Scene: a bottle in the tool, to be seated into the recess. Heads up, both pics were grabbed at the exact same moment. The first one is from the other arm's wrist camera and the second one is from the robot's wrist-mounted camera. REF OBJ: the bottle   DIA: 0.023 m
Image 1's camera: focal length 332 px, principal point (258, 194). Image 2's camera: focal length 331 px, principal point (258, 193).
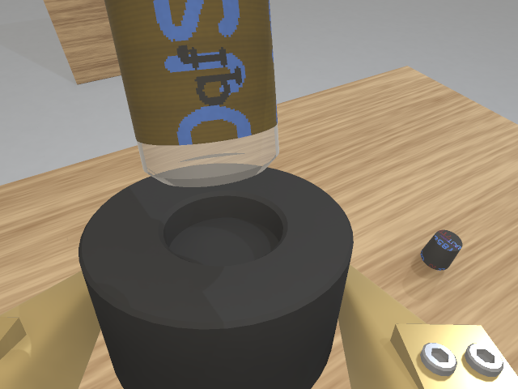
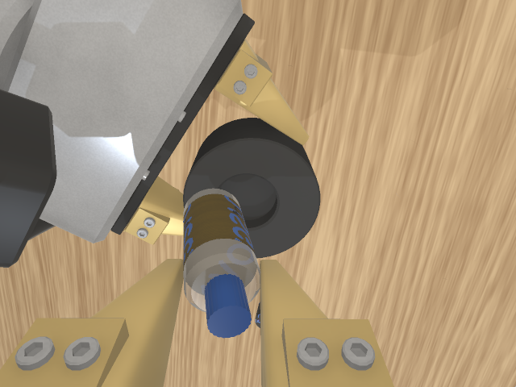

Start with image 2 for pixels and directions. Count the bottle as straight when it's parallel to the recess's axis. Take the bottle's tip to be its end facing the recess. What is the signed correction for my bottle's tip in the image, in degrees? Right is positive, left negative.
11°
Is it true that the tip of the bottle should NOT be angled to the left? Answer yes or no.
yes
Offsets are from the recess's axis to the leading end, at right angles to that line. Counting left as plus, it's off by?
14.8 mm
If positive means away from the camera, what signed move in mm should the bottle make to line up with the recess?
+7.3 mm
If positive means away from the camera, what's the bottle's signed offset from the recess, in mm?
-7.3 mm
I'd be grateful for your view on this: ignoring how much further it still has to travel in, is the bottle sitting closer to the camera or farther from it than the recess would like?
closer
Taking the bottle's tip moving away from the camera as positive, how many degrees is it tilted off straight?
2°
